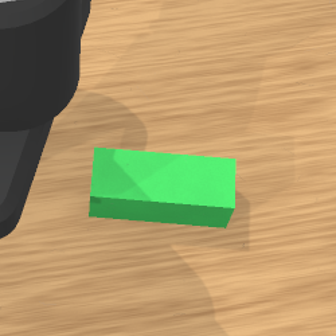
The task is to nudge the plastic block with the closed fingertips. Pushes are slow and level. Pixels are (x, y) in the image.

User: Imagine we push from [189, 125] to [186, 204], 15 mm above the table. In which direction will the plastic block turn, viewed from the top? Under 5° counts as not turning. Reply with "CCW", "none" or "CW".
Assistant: CW
